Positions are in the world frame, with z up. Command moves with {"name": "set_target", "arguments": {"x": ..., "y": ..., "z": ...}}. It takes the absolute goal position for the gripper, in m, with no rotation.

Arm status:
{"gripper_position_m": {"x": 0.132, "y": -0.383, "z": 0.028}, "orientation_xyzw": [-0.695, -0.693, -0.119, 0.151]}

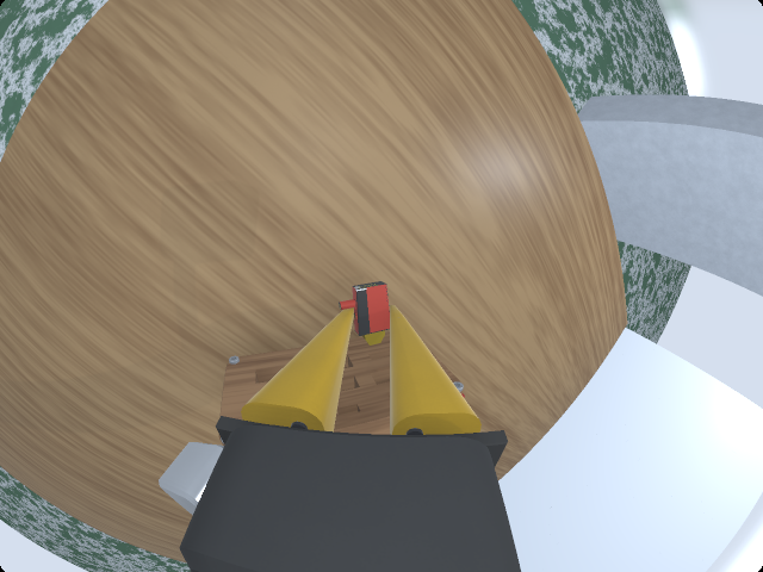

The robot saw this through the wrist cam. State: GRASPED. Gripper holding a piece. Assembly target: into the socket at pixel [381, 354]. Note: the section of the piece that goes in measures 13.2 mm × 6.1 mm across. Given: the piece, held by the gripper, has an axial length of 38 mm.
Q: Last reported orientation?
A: [-0.695, -0.693, -0.119, 0.151]
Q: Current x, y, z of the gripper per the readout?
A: {"x": 0.132, "y": -0.383, "z": 0.028}
